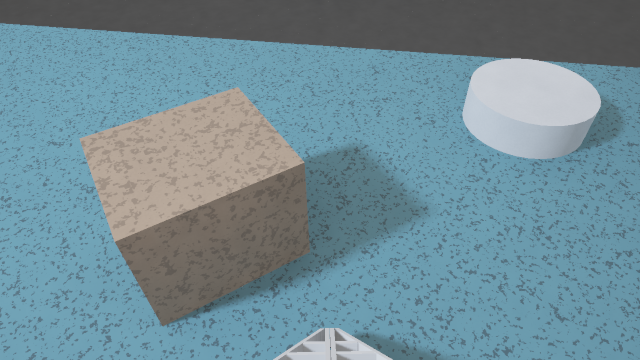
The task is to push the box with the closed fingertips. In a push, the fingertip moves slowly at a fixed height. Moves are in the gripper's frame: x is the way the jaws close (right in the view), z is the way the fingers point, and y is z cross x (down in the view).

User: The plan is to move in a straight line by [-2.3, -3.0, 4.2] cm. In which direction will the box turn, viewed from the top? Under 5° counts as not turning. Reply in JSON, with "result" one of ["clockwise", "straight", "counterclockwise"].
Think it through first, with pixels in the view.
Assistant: The push goes from [329, 336] to [273, 226].
In the view, it goes mostly up.
The center of mass is at [202, 199]. Projected to the push's height, it's at [210, 225].
The push's line passes right of the center of mass.
Pushing up, right of the center of mass, turns it counterclockwise.
Answer: {"result": "counterclockwise"}
